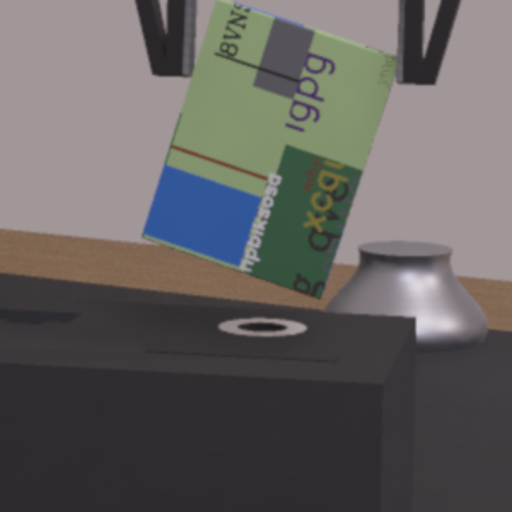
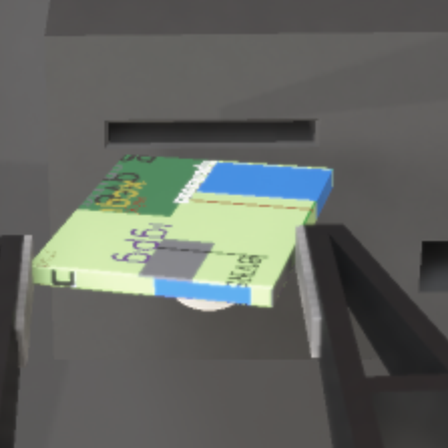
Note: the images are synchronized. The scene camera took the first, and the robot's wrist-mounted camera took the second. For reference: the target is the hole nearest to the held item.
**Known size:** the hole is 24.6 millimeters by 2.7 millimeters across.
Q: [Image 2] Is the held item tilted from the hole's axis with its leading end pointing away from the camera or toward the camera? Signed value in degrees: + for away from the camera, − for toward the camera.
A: +4.0
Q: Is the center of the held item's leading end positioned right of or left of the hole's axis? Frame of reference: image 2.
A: right
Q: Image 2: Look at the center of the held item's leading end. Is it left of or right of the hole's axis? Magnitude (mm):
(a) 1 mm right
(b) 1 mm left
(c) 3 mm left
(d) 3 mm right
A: a
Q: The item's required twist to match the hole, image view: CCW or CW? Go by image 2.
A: CW
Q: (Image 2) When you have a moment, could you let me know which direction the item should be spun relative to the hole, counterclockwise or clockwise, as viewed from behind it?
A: Clockwise
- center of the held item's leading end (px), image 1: (231, 267)
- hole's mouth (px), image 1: (238, 354)
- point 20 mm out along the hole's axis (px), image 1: (241, 196)
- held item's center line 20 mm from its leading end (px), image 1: (279, 118)
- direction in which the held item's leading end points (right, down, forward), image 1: [-0.30, 0.94, 0.13]
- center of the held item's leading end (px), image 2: (227, 169)
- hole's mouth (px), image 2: (211, 133)
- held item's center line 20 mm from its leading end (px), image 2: (181, 237)
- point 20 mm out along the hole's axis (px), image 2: (221, 200)
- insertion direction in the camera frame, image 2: [0.03, -0.40, 0.91]
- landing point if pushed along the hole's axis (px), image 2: (221, 134)
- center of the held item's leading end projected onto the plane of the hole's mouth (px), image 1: (229, 353)
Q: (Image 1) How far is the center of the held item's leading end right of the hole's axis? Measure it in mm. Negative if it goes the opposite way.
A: -1
